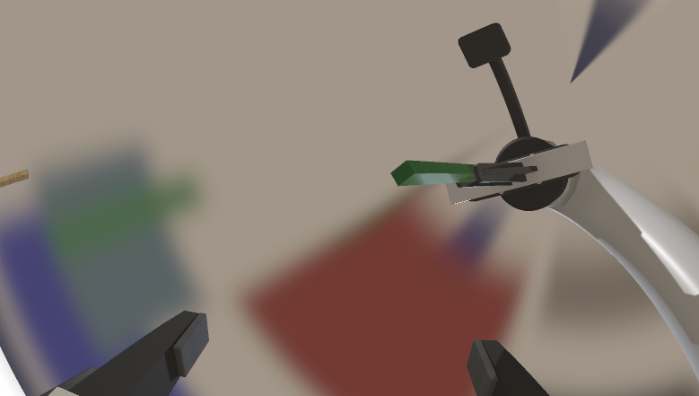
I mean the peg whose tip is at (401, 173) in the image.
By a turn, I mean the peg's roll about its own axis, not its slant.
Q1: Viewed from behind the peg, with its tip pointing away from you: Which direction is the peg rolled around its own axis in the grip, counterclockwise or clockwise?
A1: clockwise
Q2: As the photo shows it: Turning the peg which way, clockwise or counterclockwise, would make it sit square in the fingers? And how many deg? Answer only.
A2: 18.7° clockwise
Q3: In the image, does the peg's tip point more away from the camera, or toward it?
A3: toward
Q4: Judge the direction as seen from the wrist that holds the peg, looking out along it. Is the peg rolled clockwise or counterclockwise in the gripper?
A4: clockwise
